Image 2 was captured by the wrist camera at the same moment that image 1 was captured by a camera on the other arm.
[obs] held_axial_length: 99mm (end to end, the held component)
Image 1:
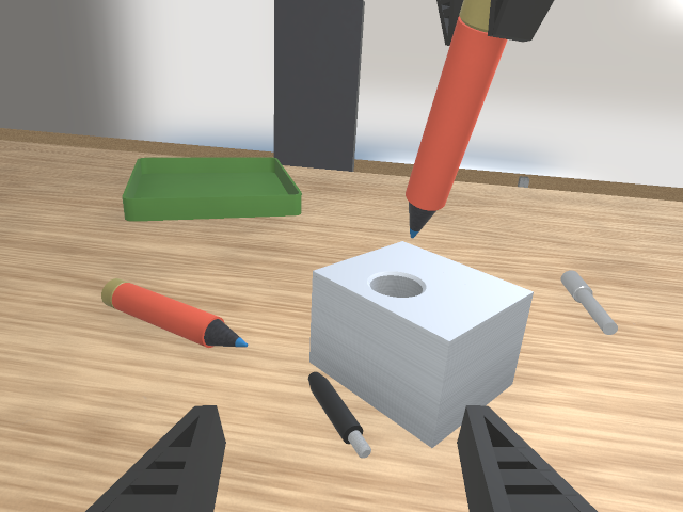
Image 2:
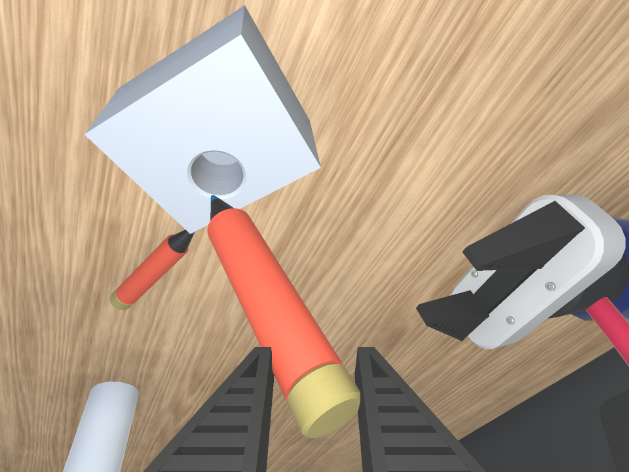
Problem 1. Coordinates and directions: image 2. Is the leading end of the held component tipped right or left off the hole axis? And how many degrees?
Left, 21 degrees
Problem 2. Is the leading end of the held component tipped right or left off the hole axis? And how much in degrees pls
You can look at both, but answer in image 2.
Left, 21 degrees
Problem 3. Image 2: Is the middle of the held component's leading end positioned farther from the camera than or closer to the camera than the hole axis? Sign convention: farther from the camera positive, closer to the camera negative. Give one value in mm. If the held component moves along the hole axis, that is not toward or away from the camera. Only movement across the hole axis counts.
-4.6
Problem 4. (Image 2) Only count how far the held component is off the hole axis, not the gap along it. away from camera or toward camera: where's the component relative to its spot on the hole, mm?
toward camera, 4.6 mm
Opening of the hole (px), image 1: (396, 283)
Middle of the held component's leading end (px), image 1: (412, 237)
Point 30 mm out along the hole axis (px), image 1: (403, 220)
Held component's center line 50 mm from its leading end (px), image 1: (446, 135)
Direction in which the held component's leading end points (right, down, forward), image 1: [-0.15, 0.71, 0.68]
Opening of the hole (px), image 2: (217, 176)
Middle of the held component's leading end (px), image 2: (212, 196)
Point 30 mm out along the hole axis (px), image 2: (211, 217)
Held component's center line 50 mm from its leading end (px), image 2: (257, 278)
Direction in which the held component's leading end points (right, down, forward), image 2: [-0.47, -0.59, 0.65]
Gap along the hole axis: 22.4 mm
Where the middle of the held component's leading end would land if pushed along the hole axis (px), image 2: (217, 167)
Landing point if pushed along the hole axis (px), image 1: (406, 283)
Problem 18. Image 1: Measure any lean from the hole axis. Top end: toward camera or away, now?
toward
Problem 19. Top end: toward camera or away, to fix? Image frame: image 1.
away
